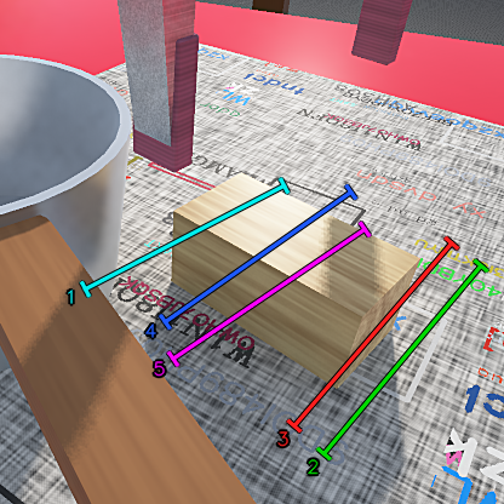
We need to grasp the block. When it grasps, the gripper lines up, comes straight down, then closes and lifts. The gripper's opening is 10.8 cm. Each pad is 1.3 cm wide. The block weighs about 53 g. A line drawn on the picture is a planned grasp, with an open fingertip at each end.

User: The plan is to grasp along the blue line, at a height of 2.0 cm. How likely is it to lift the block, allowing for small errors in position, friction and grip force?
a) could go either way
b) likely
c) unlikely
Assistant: b
